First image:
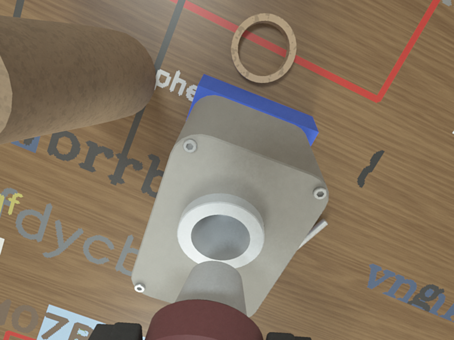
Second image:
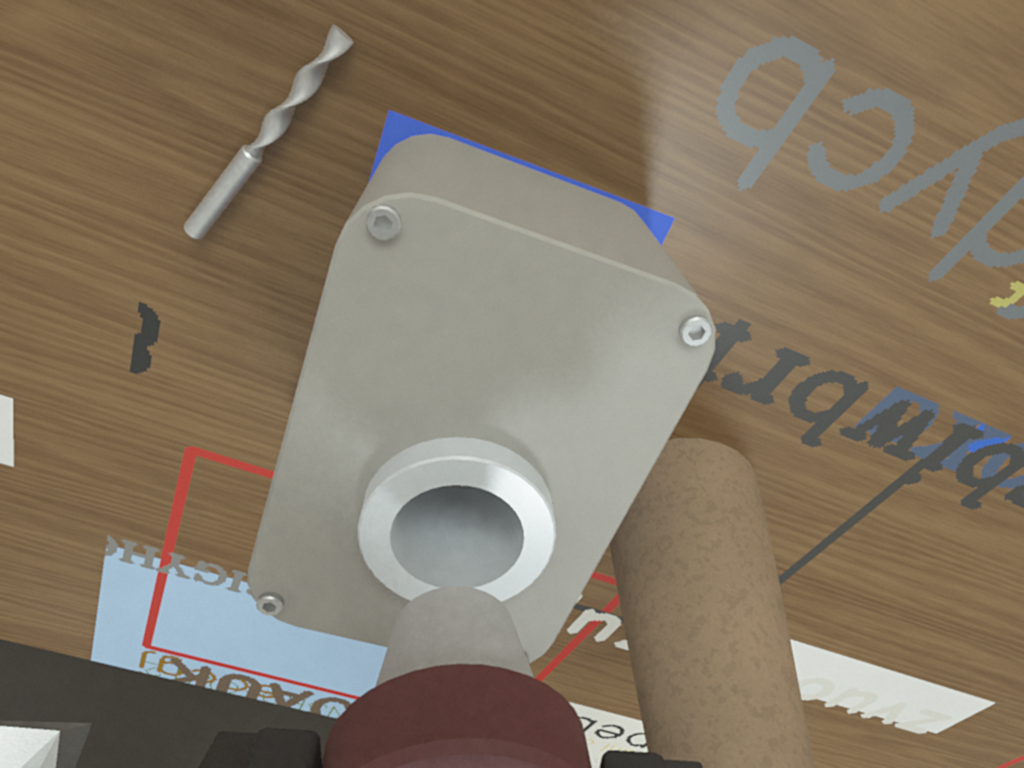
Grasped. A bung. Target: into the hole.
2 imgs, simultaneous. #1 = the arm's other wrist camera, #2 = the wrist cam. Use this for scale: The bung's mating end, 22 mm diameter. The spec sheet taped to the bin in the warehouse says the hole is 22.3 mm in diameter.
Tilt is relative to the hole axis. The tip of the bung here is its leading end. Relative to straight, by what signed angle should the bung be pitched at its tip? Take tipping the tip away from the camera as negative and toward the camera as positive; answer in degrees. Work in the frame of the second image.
+1.6°
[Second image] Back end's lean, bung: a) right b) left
a
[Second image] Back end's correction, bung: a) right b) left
b
